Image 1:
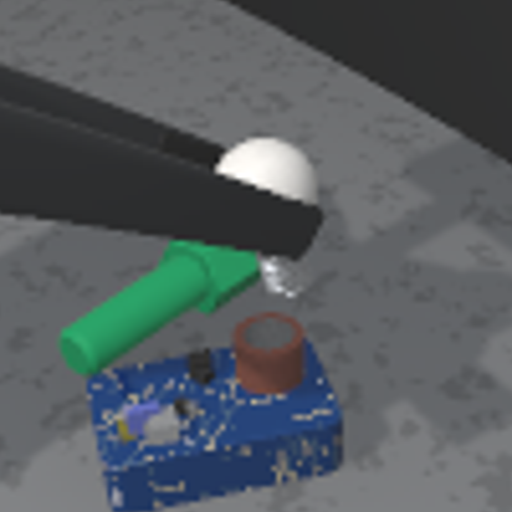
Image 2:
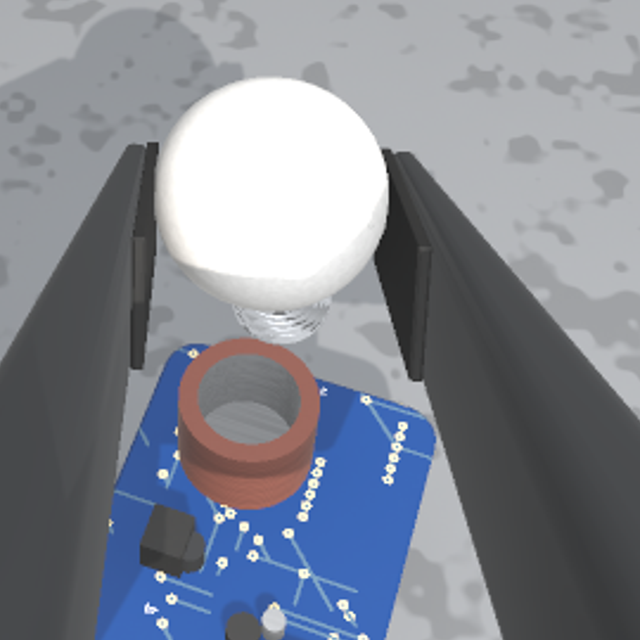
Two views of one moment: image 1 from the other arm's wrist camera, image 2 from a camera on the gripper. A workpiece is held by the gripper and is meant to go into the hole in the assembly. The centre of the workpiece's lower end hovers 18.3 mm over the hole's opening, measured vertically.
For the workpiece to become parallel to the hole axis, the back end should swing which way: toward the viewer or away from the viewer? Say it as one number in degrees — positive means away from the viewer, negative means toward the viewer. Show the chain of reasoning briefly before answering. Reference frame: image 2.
If it were straight, the workpiece would be seen about 34° from end-on
It's seen about 25° from end-on
Its back end leans 34 - 25 = 9° toward the viewer, so its leading end points away from the viewer
=> 9
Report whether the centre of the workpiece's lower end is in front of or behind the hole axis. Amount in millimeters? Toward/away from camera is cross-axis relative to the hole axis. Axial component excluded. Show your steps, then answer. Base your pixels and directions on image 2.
Image 2: leading end at (281, 301), hole at (249, 397)
Image 1: leading end at (288, 283), hole at (268, 333)
Let g be the gap along the axis, d the offset away from image 2's camera, and s the offset to the right in image 2
s ≈ 3.3 mm
In image 2 it looks 13.7 mm out along the axis: 0.51 g + 0.86 d - 0.01 s = 13.7
In image 1 it looks 14.1 mm out along the axis: 0.8 g + 0.25 d - 0.55 s = 14.1
Solving: g = 18.3 mm, d = 5.1 mm
=> behind, 5.1 mm
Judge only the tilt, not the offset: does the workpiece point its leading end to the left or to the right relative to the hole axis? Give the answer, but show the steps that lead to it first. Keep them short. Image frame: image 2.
Leading end at (281, 301)
30 mm back along its center line: (270, 198)
If it were straight, that would be at (295, 165)
The difference has a component of 22.5 px to the left
At about 8.13 px/mm, that's 22.5 / 8.13 = 2.8 mm
Its back end leans asin(2.8 / 30) = 5° that way, so its leading end points to the right
=> right
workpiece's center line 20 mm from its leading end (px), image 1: (273, 225)
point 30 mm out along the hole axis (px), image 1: (265, 248)
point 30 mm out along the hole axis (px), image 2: (258, 281)
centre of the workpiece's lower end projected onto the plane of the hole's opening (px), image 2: (274, 370)
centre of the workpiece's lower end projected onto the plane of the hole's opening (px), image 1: (289, 334)
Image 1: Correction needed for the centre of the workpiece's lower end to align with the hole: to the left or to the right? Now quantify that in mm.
left, 6.1 mm
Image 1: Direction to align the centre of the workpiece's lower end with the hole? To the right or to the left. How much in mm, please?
left, 6.1 mm
